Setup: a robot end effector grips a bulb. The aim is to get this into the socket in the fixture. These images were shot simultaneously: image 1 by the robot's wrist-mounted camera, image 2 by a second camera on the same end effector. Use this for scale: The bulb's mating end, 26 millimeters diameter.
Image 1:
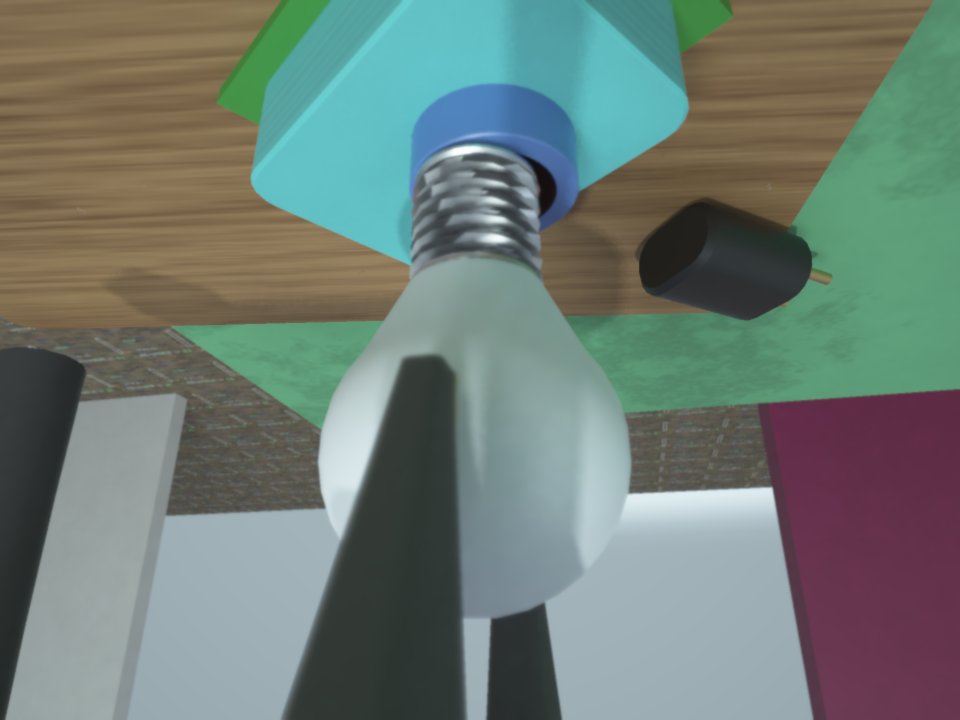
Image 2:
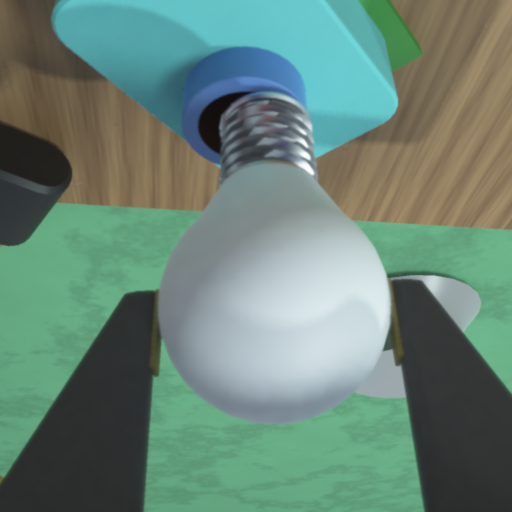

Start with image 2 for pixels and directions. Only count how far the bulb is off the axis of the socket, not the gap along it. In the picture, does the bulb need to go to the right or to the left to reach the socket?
It needs to go to the left.

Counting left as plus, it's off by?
-6 mm

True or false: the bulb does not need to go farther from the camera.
False

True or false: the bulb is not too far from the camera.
True
